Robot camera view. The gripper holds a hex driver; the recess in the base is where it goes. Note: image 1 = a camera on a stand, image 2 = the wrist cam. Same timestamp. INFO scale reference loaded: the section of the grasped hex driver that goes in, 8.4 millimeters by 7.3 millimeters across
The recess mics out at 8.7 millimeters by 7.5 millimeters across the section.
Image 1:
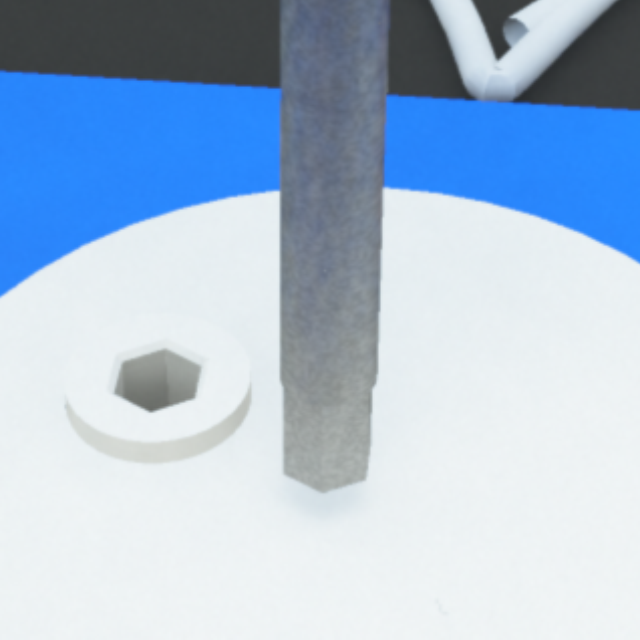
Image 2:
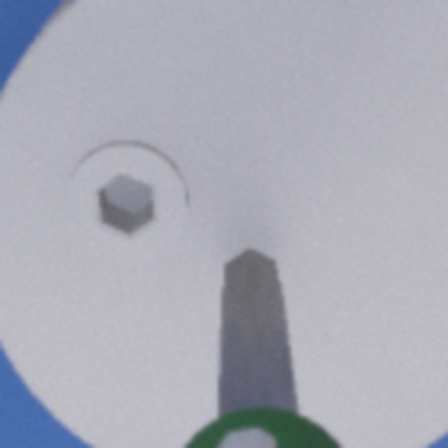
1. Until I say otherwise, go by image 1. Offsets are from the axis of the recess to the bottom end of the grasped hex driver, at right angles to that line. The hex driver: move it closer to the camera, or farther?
Farther

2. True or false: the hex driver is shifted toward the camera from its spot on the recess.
True

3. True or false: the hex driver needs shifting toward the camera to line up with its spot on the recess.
False

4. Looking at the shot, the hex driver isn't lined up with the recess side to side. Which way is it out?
Right

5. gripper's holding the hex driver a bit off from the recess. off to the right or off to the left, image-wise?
to the right

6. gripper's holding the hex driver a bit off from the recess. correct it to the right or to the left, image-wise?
to the left

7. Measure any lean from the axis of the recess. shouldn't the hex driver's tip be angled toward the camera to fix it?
no
